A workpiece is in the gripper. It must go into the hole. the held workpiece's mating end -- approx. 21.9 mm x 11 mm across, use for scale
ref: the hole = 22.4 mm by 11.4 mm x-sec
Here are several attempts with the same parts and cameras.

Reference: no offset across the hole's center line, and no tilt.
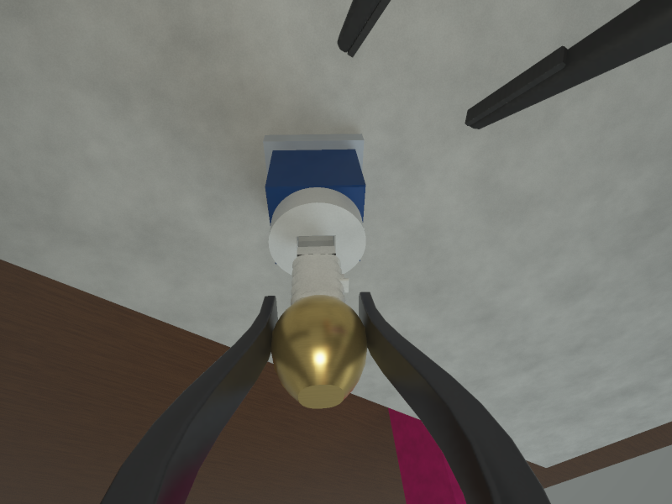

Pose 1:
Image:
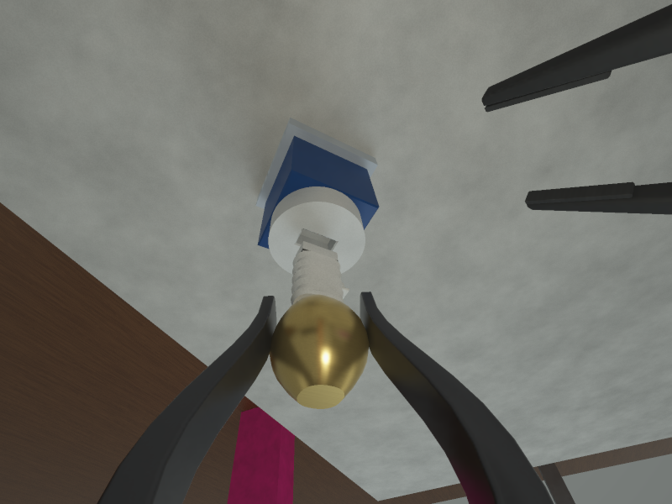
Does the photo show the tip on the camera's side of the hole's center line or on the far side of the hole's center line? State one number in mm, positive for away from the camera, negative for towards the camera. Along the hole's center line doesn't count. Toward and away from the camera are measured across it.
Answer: 0
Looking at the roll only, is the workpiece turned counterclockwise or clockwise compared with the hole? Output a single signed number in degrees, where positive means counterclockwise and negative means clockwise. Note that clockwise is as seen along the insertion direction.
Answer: 0
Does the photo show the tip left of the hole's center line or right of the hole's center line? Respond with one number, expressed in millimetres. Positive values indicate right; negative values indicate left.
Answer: 0
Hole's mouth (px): [316, 242]

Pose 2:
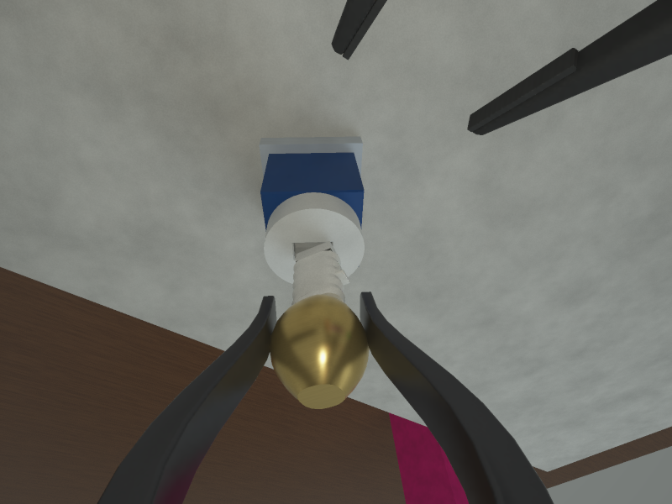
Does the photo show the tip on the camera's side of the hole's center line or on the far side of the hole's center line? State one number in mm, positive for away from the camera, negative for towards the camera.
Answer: 0
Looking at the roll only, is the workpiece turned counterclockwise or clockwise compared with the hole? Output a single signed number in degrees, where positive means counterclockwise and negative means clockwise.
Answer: 24
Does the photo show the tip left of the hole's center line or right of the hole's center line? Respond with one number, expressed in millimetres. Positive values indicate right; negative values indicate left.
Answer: 2
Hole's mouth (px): [313, 251]

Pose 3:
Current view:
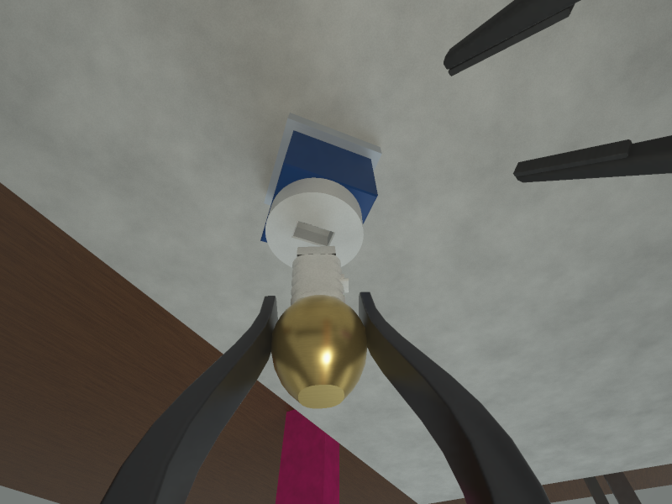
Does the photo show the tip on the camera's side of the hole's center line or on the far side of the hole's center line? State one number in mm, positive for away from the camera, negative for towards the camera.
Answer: 5
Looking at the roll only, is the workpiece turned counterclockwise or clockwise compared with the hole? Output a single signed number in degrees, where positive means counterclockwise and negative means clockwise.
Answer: 20
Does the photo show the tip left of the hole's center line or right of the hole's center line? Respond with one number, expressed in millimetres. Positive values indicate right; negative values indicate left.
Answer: 3
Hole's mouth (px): [313, 234]
